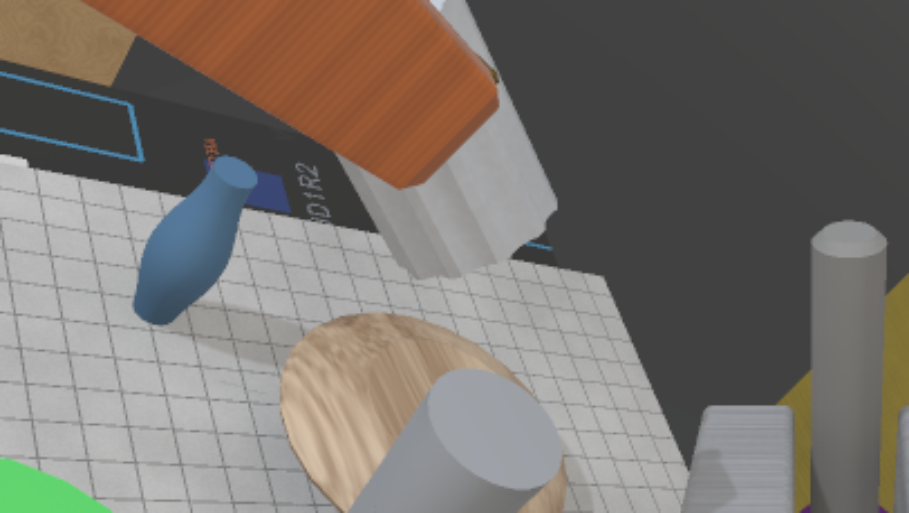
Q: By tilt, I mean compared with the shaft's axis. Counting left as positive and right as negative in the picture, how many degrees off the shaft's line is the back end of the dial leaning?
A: 16.7°

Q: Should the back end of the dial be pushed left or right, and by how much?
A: Right, 16.7°

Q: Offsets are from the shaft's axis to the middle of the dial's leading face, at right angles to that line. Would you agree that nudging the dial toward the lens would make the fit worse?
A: Yes

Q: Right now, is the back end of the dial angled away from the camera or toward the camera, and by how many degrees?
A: Toward the camera, 6.3 degrees

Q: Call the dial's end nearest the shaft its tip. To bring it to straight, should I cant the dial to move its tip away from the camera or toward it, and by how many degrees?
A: Tip toward the camera, 6.3°

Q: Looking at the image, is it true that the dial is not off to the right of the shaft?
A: Yes
